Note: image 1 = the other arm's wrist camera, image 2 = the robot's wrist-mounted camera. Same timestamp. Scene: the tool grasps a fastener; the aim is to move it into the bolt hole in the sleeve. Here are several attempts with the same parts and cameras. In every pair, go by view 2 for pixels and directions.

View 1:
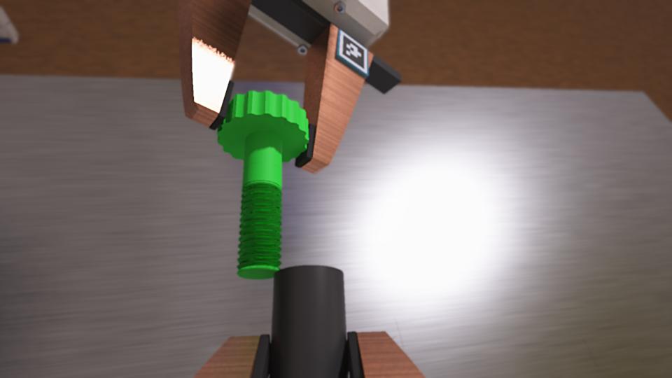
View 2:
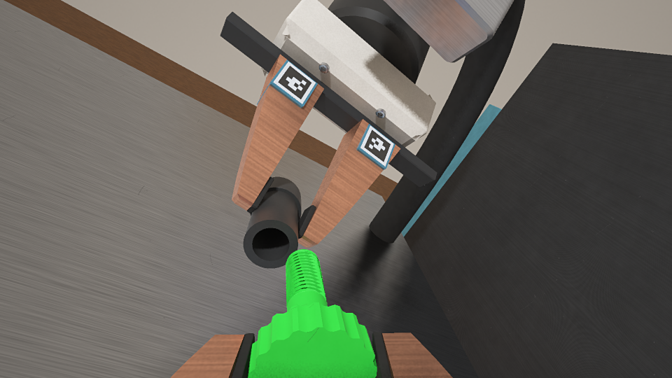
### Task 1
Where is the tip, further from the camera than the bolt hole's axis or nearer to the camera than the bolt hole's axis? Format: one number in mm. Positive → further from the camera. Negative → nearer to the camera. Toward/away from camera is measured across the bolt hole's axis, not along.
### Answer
6.7
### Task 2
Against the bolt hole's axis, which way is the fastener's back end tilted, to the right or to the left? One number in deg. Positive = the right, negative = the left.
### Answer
2
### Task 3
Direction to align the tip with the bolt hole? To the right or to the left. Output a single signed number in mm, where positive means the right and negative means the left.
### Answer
-11.4
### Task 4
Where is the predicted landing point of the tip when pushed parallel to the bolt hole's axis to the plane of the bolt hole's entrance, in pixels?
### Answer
(302, 262)
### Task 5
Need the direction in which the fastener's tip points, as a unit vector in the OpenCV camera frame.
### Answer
[-0.14, -0.31, 0.94]
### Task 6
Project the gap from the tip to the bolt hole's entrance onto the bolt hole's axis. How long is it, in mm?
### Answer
0.3 mm

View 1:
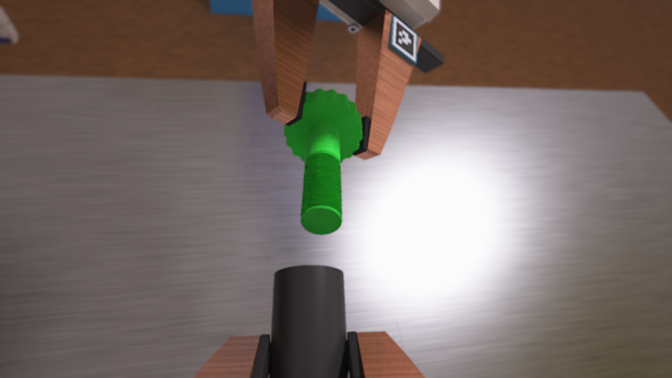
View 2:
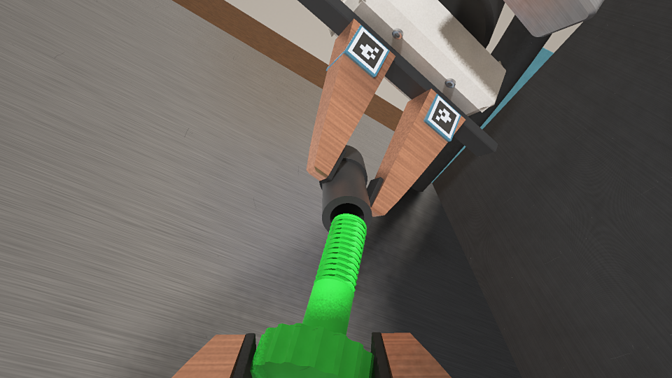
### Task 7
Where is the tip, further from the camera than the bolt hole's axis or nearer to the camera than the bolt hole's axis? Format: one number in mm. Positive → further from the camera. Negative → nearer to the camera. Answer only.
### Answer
-5.6
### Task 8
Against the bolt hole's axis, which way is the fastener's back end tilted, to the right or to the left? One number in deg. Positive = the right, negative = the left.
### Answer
-15
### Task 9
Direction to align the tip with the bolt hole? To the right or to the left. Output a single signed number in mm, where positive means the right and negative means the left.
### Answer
-0.6
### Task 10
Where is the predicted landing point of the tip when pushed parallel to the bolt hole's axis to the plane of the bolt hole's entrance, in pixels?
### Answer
(347, 204)
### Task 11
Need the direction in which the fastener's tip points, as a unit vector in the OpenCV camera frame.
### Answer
[0.21, -0.66, 0.73]
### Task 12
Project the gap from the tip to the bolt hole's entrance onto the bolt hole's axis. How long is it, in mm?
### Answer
13.4 mm

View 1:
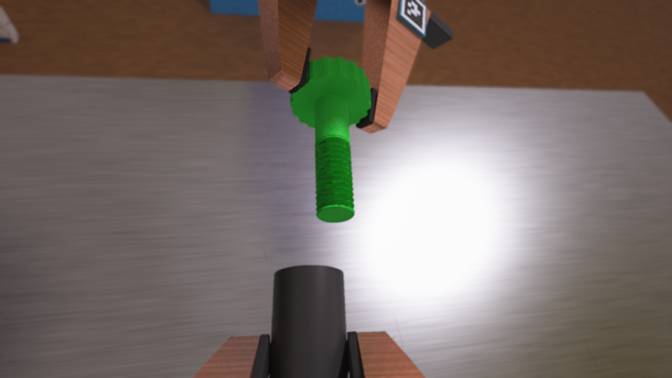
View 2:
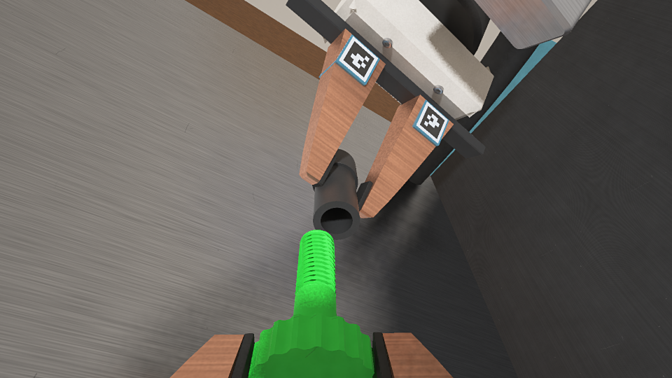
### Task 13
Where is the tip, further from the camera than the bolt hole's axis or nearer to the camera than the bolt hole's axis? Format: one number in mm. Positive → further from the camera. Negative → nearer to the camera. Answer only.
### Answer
-3.6
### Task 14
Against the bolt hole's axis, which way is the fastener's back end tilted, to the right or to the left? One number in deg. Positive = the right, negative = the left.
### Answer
0
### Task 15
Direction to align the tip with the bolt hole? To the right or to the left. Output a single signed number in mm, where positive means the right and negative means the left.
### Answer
7.2
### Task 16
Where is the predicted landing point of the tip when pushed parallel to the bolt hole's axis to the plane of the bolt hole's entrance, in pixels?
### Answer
(318, 213)
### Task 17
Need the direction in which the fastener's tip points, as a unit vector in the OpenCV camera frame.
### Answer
[-0.03, -0.50, 0.87]
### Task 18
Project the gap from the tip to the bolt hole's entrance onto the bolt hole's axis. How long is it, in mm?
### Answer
18.0 mm

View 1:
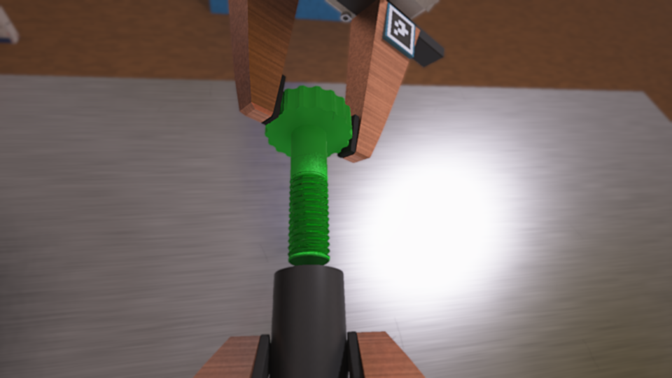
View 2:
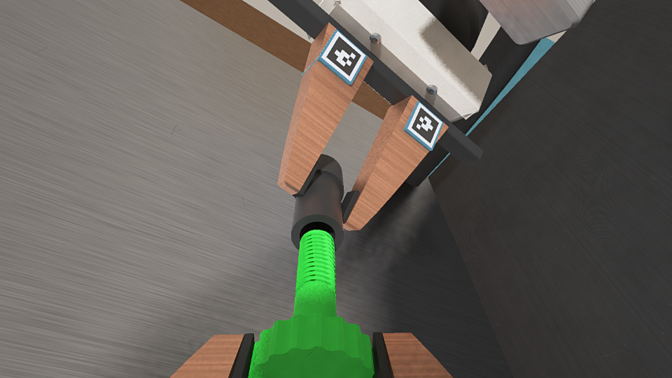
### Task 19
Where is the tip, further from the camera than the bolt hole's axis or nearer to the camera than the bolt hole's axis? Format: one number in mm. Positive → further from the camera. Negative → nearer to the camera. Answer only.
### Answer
0.0
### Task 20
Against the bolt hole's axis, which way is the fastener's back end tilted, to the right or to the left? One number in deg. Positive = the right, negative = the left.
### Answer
0
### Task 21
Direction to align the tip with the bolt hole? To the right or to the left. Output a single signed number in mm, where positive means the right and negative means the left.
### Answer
0.0
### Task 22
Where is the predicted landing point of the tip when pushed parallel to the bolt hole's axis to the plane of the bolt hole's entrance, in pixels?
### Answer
(317, 236)
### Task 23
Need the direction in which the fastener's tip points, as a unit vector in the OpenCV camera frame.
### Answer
[-0.03, -0.50, 0.87]
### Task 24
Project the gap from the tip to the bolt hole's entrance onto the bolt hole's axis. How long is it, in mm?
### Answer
3.6 mm
